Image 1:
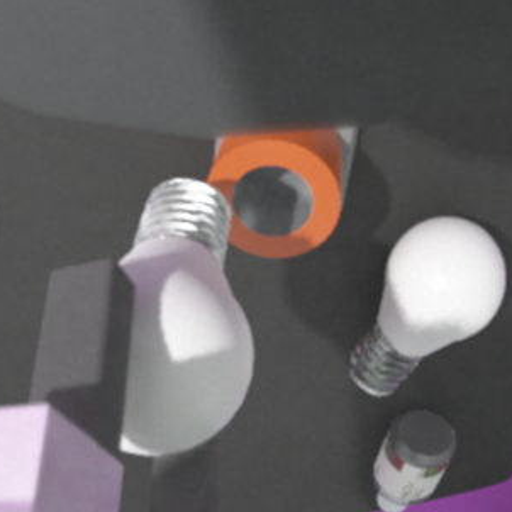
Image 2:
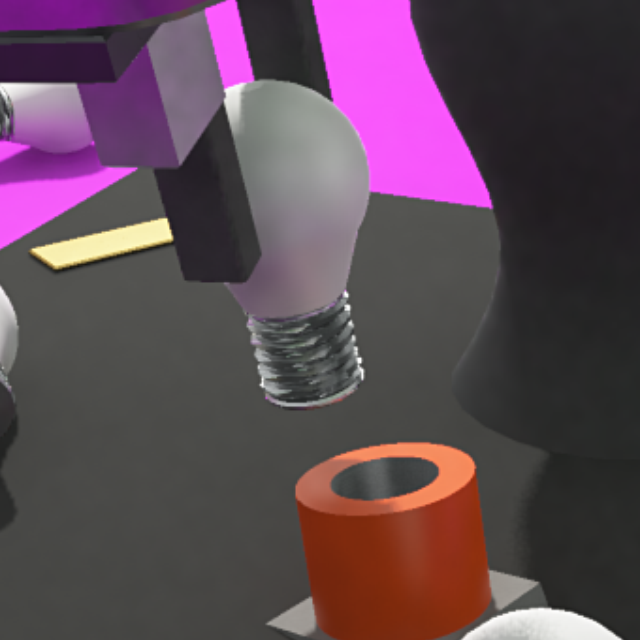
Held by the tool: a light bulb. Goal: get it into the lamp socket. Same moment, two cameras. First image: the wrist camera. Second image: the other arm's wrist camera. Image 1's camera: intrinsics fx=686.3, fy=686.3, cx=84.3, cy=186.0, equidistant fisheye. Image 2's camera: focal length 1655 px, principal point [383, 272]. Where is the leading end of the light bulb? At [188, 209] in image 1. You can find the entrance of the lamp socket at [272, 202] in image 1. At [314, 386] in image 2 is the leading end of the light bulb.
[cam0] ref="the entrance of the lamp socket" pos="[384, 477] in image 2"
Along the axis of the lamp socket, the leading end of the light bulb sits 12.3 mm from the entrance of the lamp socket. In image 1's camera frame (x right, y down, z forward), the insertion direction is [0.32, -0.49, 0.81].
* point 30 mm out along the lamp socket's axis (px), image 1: [254, 290]
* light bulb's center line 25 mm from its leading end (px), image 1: [167, 304]
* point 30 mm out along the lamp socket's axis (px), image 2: [358, 296]
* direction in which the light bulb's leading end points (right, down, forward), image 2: [0.17, 0.90, 0.39]
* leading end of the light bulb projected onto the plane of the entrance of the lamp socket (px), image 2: [325, 456]
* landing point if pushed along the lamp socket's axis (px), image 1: [200, 179]
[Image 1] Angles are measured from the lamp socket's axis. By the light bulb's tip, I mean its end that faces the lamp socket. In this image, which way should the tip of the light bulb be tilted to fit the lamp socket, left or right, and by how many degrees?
Right, 5 degrees
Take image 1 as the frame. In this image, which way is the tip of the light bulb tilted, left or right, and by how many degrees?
Left, 5 degrees
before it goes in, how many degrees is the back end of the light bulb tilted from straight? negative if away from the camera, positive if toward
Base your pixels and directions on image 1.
-7°
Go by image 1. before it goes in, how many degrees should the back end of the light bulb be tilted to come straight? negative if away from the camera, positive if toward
+7°
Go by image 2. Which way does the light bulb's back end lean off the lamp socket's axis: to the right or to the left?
left
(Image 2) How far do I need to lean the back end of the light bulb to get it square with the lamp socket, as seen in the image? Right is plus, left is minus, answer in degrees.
3°
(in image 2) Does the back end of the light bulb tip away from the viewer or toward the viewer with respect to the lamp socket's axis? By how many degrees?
8° toward
